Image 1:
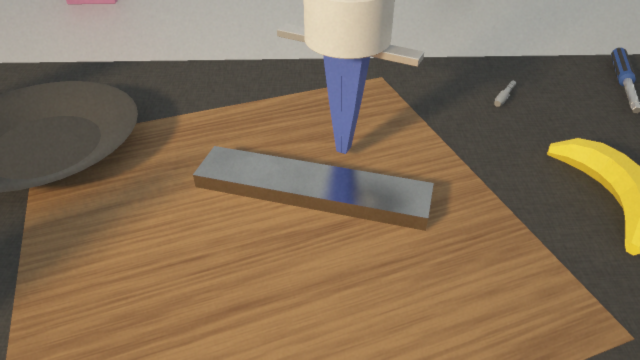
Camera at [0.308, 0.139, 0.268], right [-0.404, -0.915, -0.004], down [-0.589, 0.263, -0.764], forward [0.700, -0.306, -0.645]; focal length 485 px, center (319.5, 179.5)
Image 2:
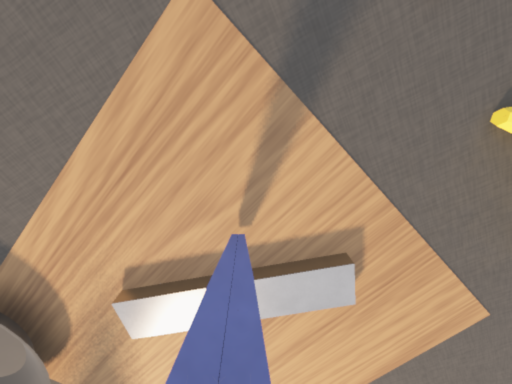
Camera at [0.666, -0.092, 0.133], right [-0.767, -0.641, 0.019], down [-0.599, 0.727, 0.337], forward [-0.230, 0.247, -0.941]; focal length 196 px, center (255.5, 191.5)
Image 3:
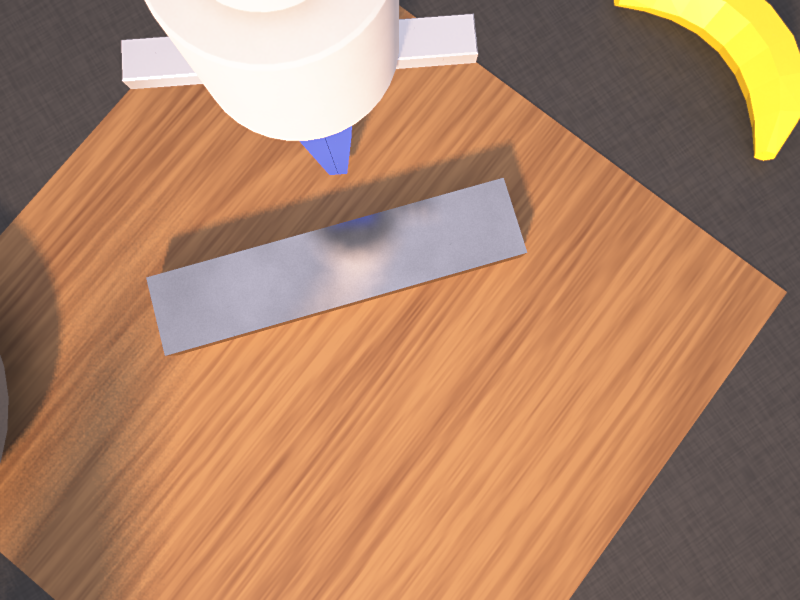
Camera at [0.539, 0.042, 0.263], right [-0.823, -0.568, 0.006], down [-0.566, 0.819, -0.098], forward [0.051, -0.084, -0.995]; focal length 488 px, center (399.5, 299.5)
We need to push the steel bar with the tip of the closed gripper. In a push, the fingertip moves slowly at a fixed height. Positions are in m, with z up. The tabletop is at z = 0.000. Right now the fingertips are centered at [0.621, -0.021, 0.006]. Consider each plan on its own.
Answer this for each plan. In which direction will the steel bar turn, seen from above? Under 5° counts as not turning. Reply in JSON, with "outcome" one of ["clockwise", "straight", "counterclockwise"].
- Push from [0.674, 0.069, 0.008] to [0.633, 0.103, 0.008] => {"outcome": "counterclockwise"}
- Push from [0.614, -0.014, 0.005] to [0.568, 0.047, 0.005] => {"outcome": "clockwise"}
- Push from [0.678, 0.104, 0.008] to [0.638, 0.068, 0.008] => {"outcome": "straight"}
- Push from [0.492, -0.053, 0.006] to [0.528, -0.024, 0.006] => {"outcome": "straight"}
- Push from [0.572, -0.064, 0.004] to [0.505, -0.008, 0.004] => {"outcome": "clockwise"}
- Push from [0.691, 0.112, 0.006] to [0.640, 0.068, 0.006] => {"outcome": "straight"}
